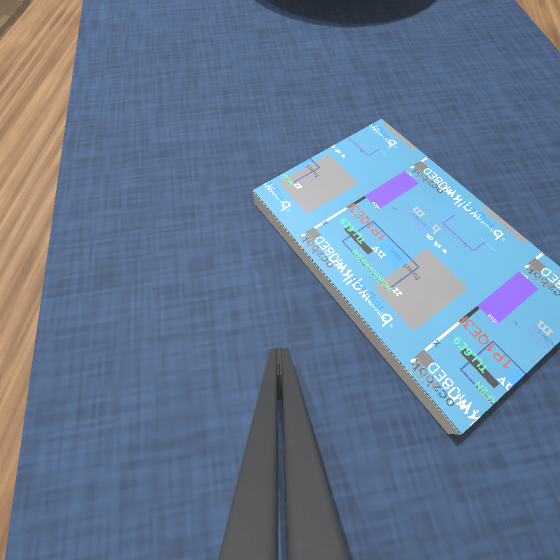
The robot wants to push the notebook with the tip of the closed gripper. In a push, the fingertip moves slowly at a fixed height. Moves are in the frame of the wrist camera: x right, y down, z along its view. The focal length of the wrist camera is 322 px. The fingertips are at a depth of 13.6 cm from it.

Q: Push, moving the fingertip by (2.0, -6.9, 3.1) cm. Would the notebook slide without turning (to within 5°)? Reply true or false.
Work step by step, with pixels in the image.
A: The push goes from (279, 358) to (318, 211).
In the image, it goes mostly up.
The center of mass is at (408, 247).
The push's line passes left of the center of mass.
Pushing up, left of the center of mass, turns it clockwise.
Answer: false
